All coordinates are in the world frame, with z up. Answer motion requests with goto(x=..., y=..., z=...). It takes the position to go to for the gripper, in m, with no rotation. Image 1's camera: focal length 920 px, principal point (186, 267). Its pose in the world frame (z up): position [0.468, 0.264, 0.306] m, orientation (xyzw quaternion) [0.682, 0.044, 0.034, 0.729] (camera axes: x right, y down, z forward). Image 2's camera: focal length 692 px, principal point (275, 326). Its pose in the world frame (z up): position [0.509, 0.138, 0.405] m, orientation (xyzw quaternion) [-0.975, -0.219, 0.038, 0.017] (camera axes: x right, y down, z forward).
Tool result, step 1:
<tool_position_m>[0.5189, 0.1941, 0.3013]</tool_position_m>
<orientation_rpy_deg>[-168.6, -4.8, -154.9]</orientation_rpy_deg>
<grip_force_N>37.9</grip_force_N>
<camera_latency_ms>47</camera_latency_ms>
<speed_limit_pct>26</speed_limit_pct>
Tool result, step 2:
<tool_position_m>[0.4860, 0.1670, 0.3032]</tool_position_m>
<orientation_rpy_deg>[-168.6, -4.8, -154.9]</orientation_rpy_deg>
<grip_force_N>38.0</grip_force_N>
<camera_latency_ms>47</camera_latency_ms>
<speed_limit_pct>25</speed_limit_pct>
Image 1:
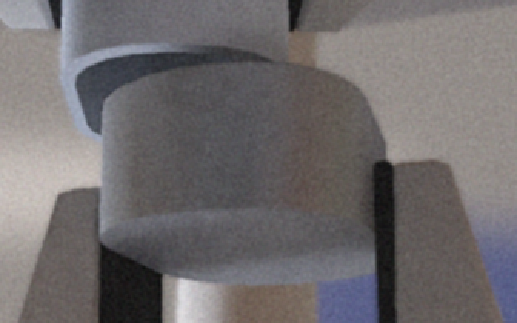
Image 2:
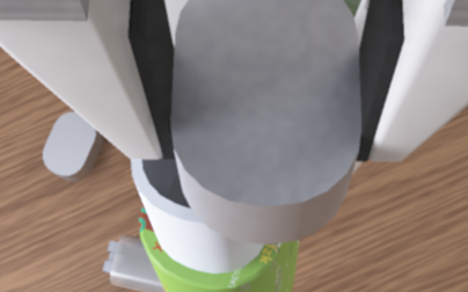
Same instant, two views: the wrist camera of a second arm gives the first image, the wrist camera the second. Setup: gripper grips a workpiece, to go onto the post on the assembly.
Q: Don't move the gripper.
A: goto(x=0.4860, y=0.1670, z=0.3032)

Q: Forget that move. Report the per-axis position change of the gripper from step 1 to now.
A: [-0.0329, -0.0271, 0.0019]

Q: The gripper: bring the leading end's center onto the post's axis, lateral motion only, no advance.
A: goto(x=0.4777, y=0.1662, z=0.3033)
